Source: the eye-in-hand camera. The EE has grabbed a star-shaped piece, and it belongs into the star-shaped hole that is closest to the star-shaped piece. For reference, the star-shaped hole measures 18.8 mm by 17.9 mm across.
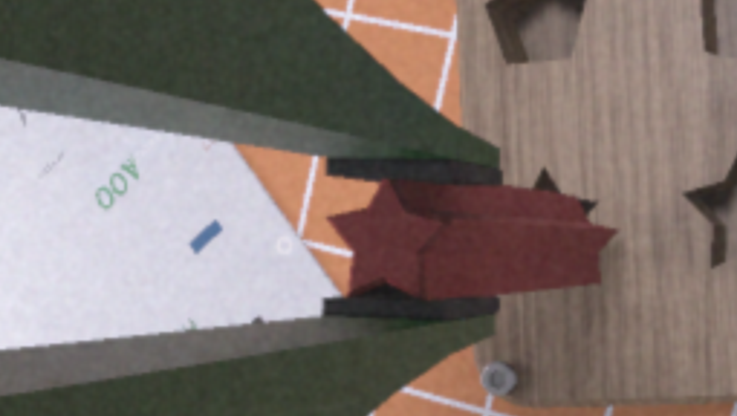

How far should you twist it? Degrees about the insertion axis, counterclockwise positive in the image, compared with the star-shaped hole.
+4
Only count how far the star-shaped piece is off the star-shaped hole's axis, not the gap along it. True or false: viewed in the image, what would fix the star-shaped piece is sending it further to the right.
False
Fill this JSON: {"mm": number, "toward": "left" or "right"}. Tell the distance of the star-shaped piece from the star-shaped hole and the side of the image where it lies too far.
{"mm": 7, "toward": "right"}
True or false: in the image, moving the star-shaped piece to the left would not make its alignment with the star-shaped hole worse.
True
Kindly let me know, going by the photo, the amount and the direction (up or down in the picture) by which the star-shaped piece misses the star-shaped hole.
Down, 4 mm
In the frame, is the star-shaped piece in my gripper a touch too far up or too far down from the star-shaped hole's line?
down
